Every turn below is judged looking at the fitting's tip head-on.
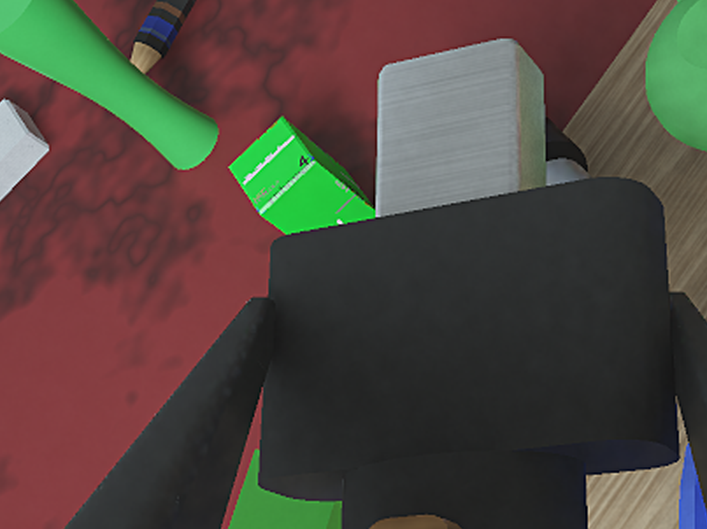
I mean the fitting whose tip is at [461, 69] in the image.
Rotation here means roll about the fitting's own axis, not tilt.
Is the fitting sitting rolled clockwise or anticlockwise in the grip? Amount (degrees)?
23.5 degrees clockwise
